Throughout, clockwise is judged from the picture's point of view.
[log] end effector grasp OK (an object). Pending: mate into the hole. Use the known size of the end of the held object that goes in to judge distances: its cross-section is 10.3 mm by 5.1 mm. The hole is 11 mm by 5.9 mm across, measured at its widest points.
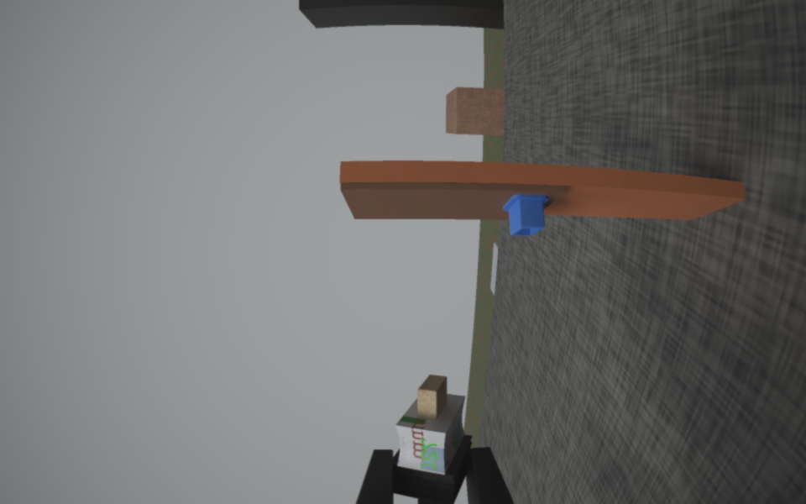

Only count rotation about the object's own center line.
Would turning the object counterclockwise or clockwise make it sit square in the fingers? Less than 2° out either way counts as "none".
Counterclockwise
